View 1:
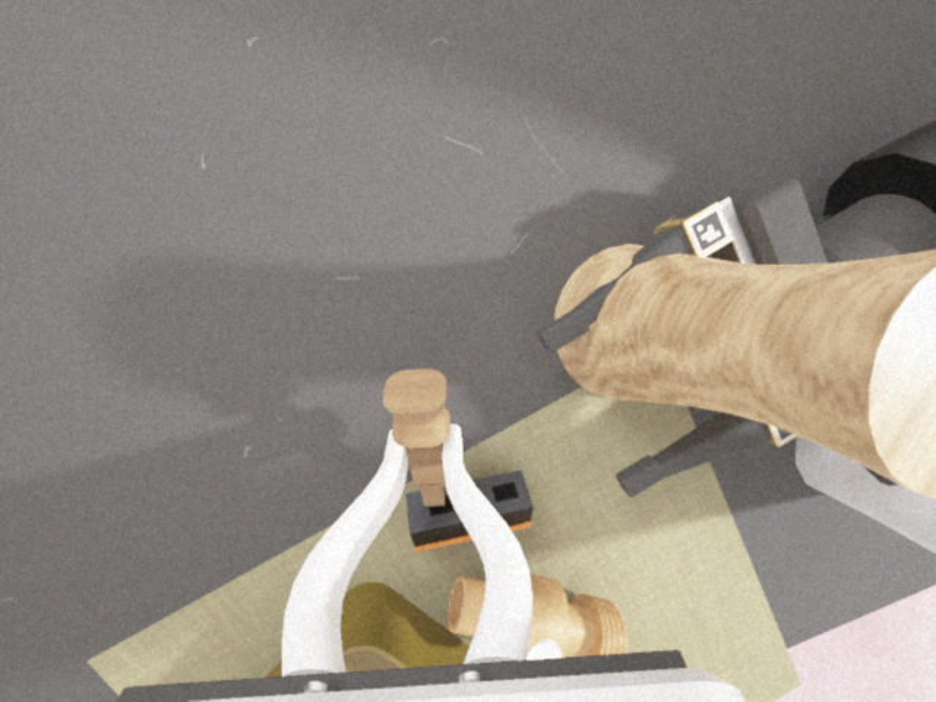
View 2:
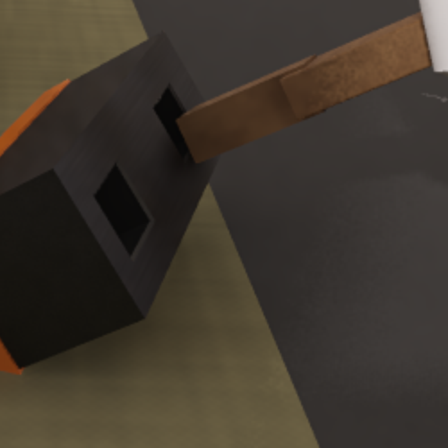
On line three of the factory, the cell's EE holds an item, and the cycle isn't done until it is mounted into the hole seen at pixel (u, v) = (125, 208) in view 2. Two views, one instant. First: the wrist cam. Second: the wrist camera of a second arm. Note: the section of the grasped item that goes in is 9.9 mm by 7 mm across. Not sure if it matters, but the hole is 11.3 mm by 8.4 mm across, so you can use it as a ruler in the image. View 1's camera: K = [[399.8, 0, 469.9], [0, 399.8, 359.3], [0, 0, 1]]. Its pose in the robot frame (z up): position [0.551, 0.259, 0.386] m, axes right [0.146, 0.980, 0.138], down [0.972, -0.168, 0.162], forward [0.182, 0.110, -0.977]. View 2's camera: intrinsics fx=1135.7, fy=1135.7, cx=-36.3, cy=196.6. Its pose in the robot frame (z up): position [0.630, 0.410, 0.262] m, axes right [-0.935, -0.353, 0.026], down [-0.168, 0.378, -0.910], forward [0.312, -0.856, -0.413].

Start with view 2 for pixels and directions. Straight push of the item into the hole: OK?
Not yet. Swing the item's back end 3.0° up in the image, pivoting on its leading end. Twist it 8.9° counterclockwise, as seen from its back end. Move the item 4.9 mm down in the image and 34.6 mm towards the camera. Then guide it straight in.
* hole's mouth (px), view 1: (505, 491)
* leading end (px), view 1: (434, 499)
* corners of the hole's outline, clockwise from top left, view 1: (492, 486), (513, 481), (518, 497), (496, 501)
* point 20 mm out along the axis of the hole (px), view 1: (506, 471)
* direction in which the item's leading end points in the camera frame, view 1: [0.03, 0.73, 0.68]
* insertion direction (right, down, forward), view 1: [0.04, 0.69, 0.72]
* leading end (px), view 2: (194, 135)
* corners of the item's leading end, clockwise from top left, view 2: (175, 120), (193, 108), (211, 148), (195, 162)
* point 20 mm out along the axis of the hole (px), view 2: (277, 138)
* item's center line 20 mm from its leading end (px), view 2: (324, 80)
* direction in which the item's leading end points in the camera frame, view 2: [-0.79, 0.35, 0.50]
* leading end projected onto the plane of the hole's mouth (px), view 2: (192, 136)
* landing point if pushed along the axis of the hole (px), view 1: (434, 499)
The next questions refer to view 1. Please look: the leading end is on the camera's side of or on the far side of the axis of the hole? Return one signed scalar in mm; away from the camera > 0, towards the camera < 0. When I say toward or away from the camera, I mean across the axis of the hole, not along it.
-0.7
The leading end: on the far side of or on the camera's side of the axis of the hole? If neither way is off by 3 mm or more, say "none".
none
